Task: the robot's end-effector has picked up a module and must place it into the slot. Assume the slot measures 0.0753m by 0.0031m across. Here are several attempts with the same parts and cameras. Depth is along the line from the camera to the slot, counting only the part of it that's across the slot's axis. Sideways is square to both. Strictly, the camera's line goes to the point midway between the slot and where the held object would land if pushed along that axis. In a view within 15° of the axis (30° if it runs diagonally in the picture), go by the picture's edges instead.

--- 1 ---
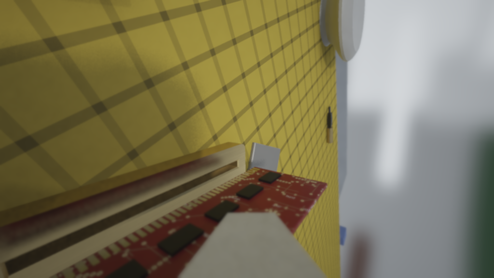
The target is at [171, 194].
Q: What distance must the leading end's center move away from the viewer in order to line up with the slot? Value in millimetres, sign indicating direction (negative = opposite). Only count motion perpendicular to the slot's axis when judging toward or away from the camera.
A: 0.0
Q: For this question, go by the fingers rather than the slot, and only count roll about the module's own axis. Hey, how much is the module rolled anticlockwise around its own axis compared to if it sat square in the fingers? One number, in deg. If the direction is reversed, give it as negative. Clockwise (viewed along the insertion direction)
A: 0
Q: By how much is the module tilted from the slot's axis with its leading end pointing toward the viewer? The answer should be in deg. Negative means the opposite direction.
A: 0
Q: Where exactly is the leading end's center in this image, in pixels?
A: [190, 203]
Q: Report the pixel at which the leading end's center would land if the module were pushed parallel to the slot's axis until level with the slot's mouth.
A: [171, 194]
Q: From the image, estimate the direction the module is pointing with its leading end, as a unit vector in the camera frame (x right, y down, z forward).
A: [-0.82, -0.12, 0.56]
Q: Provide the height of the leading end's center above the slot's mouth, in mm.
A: 10.0

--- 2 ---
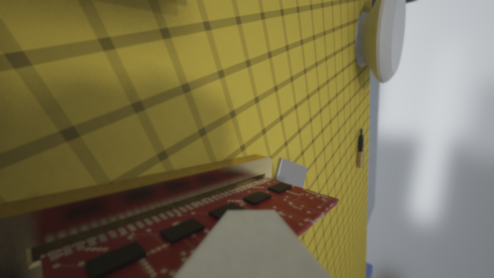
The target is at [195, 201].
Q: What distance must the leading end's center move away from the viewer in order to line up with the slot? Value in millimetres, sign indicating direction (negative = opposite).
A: -0.3
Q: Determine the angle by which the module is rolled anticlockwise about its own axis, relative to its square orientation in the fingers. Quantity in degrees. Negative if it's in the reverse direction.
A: -6
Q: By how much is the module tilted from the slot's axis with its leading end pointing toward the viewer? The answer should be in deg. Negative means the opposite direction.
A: -1
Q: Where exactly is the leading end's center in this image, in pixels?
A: [198, 202]
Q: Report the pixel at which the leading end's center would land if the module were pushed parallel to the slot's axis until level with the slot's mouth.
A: [196, 201]
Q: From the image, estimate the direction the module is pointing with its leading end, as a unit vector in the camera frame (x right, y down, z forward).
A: [-0.74, -0.12, 0.66]
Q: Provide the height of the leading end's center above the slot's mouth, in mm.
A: 1.4

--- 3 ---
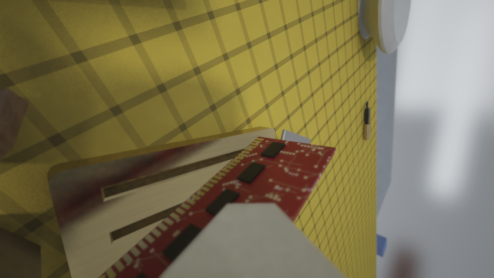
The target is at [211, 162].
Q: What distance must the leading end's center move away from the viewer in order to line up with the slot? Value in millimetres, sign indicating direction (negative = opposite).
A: 10.8
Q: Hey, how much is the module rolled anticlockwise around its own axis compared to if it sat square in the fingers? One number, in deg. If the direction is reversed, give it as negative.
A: 20
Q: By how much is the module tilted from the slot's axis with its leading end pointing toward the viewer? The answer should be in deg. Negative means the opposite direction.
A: 4
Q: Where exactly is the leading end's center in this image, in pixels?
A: [194, 194]
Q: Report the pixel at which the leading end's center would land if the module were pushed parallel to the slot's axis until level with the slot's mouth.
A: [175, 182]
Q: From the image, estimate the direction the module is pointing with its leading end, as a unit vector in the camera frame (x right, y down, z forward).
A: [-0.77, -0.13, 0.62]
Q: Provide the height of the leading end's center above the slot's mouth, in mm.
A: 13.8

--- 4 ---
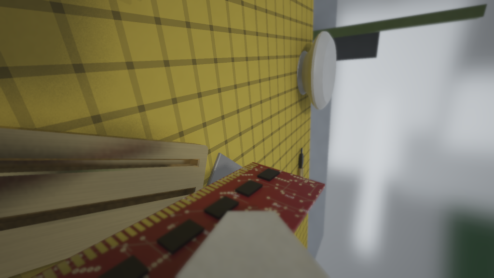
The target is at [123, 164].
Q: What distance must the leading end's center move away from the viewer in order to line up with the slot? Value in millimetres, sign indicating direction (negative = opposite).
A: -7.6
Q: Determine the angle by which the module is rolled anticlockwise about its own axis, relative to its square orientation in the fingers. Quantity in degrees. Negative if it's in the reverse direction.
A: 0
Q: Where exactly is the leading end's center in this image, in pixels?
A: [189, 197]
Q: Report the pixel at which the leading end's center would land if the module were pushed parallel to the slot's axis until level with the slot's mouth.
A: [137, 177]
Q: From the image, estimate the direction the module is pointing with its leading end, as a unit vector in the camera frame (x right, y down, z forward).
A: [-0.83, -0.20, 0.52]
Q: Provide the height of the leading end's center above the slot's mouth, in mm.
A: 28.7

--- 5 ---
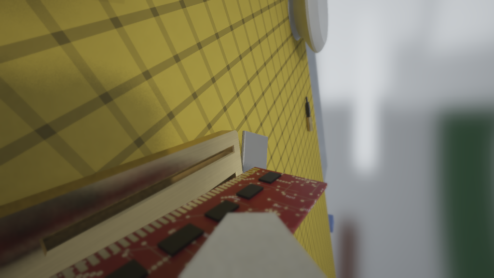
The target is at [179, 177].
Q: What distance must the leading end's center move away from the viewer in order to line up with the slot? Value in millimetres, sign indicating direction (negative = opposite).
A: 3.4
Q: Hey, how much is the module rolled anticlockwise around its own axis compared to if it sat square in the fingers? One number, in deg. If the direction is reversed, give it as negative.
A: 0
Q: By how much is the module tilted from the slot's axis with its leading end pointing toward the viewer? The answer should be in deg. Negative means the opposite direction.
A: -3
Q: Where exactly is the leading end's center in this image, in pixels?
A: [190, 203]
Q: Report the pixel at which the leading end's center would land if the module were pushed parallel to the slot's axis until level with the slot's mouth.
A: [166, 197]
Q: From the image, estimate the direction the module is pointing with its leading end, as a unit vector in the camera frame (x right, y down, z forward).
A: [-0.82, -0.12, 0.56]
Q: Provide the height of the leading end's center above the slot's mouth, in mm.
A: 11.4
